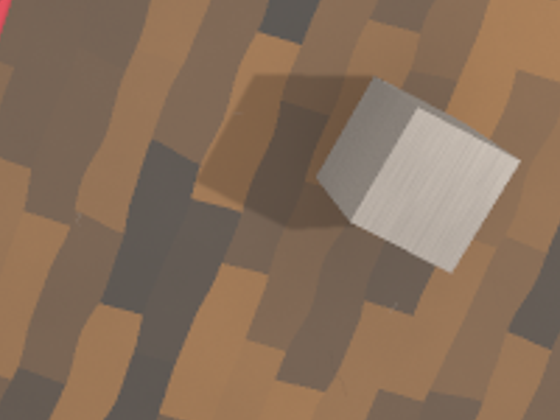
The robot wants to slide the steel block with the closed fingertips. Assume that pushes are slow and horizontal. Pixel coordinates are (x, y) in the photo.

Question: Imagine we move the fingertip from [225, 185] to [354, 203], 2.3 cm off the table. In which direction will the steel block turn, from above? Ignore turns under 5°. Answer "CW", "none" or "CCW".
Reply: CCW
